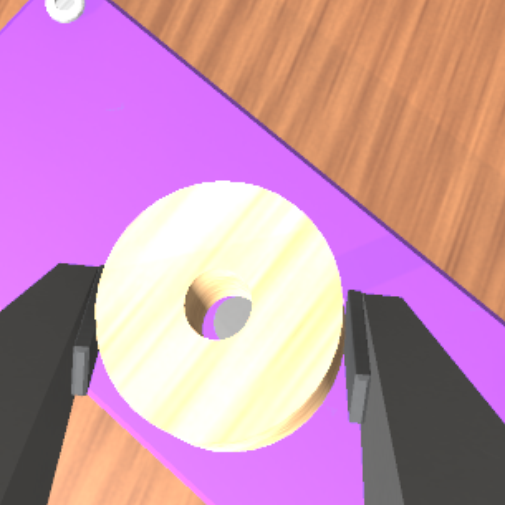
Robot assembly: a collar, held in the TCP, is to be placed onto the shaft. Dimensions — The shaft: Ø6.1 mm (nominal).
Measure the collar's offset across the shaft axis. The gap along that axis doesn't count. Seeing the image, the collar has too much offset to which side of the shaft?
The left
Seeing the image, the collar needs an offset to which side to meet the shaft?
The right
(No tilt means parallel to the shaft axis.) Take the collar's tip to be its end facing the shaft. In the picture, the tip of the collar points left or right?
right
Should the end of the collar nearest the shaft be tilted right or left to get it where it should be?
left
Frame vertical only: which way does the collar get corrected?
Toward the top
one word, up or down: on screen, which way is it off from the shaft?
down
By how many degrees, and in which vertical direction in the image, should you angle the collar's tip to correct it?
10° up
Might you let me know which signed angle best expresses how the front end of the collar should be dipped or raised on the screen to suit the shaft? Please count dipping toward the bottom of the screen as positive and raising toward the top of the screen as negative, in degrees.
-10°
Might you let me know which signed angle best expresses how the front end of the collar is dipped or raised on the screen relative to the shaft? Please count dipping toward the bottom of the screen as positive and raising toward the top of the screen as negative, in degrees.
+10°
